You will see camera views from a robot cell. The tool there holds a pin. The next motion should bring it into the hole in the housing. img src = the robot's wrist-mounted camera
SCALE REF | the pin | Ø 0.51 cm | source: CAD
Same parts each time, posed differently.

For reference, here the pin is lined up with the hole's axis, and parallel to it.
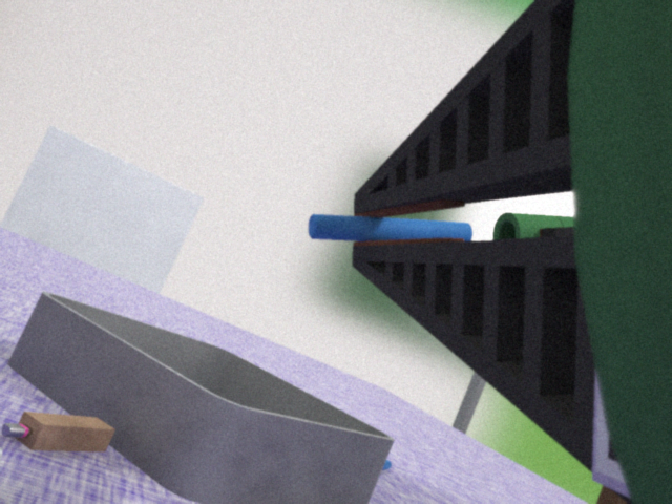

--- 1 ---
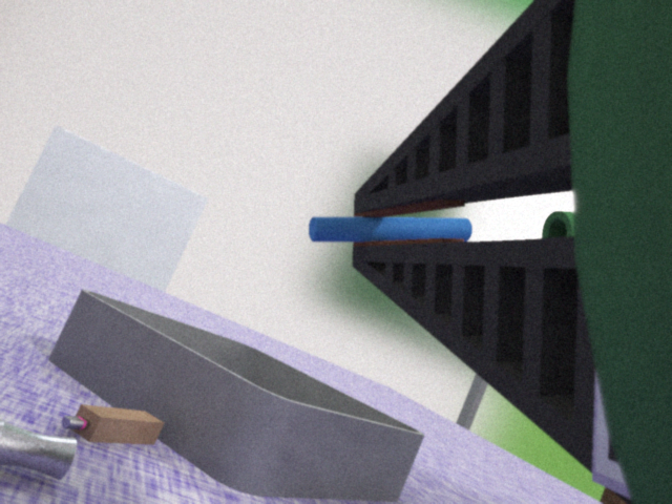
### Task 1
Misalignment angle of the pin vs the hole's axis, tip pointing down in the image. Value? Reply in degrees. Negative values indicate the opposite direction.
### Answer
-2
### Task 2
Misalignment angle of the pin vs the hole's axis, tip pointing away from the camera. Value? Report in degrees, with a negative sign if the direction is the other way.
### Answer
1
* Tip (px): [467, 229]
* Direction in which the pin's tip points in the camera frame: [0.94, -0.01, 0.35]
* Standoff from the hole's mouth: 23.3 mm

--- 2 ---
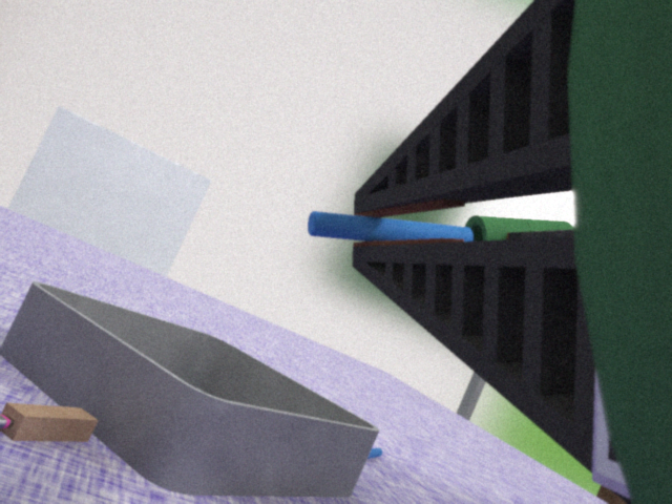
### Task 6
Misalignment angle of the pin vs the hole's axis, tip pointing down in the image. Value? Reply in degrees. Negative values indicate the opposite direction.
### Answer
3
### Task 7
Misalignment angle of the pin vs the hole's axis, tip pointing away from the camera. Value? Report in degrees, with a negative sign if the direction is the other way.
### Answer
0
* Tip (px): [467, 238]
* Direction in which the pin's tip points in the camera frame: [0.94, 0.08, 0.32]
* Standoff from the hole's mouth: 3.9 mm

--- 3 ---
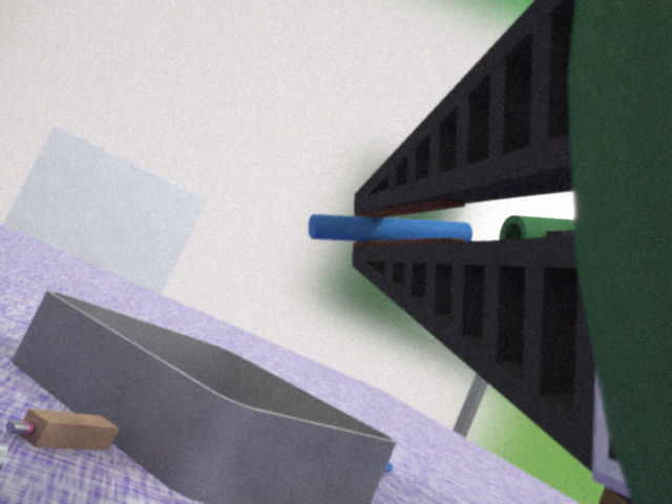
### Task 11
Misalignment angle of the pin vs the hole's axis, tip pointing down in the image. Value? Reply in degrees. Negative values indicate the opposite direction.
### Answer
-1
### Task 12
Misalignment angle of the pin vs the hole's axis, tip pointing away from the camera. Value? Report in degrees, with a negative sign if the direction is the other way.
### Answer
0
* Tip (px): [467, 234]
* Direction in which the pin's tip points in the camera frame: [0.94, 0.03, 0.34]
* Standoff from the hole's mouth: 11.1 mm

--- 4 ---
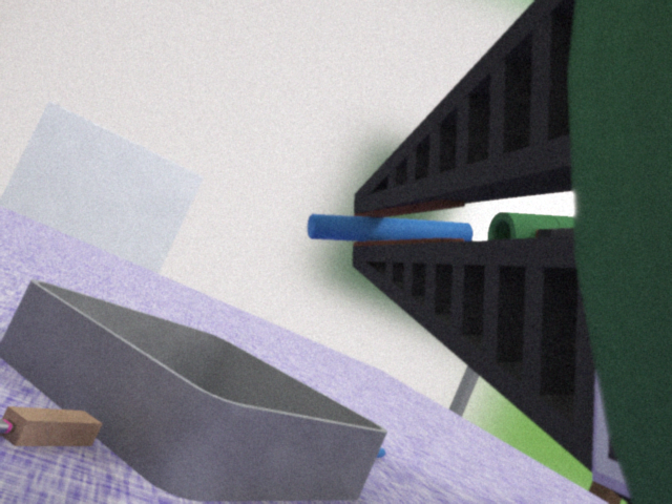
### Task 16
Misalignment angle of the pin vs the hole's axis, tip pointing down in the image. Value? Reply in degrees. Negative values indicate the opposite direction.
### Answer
0
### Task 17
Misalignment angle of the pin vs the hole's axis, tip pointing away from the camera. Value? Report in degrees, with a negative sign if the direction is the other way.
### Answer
-1
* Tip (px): [468, 234]
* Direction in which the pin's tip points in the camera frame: [0.95, 0.03, 0.31]
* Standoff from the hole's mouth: 6.2 mm

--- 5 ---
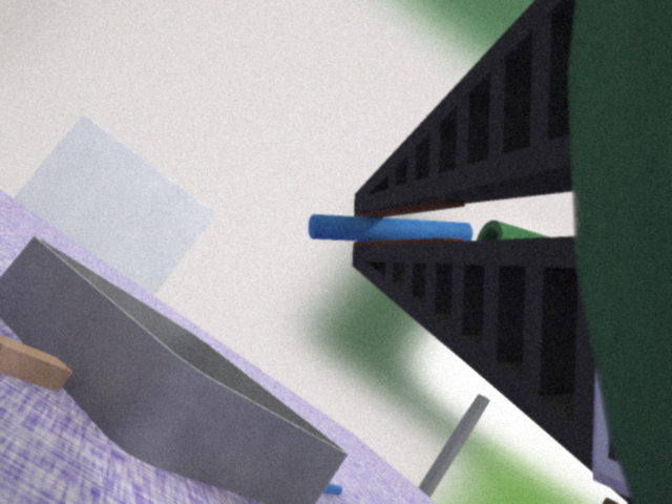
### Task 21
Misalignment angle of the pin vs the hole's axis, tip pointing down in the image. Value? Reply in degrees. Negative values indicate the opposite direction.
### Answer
-12
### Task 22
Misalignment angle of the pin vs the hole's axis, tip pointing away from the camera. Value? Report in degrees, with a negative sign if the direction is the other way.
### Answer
2
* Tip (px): [467, 234]
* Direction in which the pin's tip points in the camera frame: [0.94, 0.03, 0.34]
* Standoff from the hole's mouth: 7.6 mm

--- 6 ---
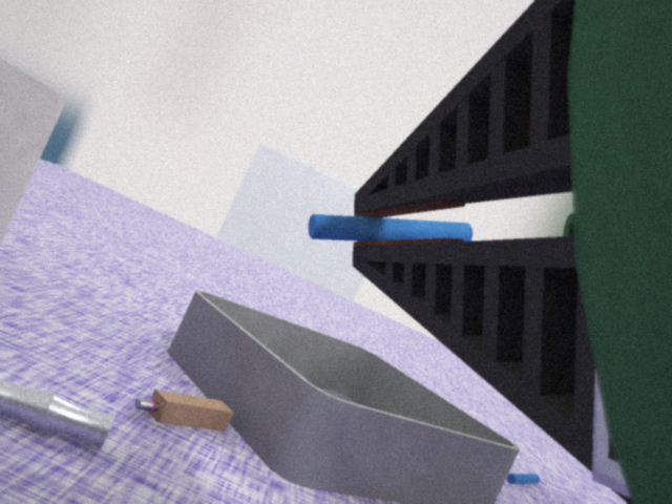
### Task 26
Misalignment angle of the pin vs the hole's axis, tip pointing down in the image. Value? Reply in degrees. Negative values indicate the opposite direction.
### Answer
0
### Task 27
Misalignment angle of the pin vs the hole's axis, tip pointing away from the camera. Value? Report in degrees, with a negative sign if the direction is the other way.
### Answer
18
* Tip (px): [467, 234]
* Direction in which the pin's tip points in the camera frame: [0.94, 0.03, 0.34]
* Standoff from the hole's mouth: 21.9 mm

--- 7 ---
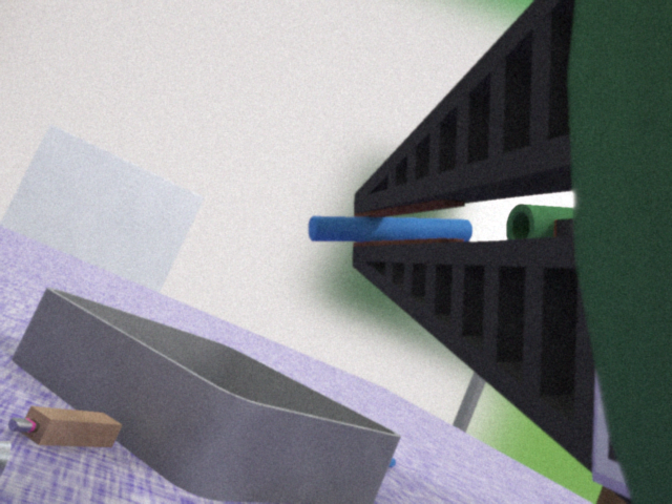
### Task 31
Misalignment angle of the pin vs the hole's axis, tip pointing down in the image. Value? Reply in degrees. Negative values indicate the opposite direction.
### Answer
-2
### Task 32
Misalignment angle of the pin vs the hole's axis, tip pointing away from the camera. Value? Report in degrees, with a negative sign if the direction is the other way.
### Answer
0
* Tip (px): [467, 230]
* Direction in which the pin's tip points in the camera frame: [0.94, 0.00, 0.34]
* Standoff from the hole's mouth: 11.6 mm
